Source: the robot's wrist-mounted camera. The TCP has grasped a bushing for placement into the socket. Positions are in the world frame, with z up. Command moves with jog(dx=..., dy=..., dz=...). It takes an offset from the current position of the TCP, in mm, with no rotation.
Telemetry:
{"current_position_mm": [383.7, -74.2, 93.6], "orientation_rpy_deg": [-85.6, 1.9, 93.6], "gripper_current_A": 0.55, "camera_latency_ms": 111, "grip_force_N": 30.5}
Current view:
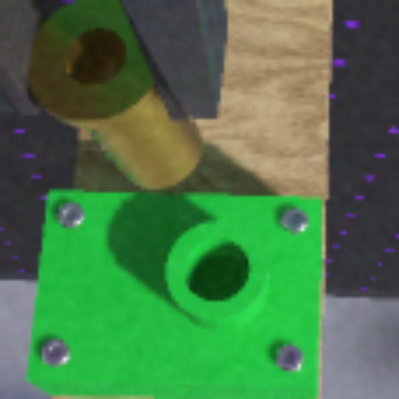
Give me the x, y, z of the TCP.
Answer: [383.7, -74.2, 93.6]
